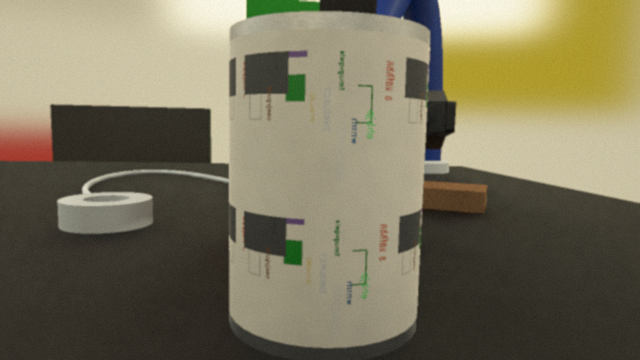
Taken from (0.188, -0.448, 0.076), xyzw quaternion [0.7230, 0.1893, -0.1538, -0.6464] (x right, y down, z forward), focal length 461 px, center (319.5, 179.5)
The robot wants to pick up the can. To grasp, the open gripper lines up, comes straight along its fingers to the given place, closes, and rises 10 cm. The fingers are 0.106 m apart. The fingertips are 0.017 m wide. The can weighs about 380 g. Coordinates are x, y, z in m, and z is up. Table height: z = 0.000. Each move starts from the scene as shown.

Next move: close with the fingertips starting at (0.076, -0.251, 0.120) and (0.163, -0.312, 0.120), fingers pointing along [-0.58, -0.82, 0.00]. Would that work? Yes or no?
No

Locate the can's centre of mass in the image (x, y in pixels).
(326, 180)

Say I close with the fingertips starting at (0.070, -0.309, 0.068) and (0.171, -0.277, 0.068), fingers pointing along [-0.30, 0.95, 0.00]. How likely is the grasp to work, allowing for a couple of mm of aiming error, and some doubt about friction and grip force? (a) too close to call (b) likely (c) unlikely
b
